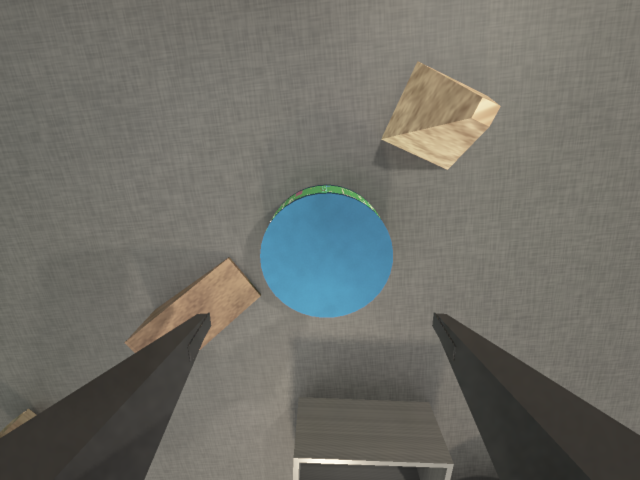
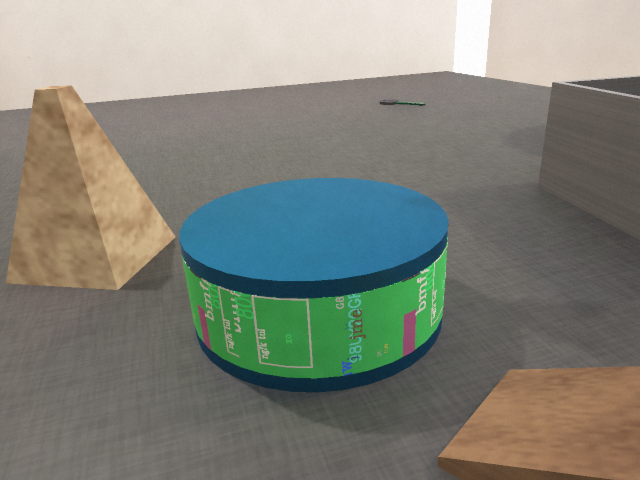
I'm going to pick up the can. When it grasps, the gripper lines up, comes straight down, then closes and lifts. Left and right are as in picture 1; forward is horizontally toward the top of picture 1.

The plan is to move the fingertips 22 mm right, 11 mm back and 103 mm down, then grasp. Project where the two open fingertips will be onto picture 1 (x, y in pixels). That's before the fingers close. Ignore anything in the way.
(288, 254) and (416, 254)

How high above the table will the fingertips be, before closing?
11 mm

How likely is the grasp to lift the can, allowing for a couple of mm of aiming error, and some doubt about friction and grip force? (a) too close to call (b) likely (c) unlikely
c

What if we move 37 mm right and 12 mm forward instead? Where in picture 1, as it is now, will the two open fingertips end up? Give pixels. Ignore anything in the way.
(300, 294) and (529, 293)

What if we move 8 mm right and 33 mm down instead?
(247, 283) and (427, 283)

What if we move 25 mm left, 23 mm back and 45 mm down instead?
(196, 311) and (358, 311)

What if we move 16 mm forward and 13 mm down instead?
(216, 271) and (426, 271)
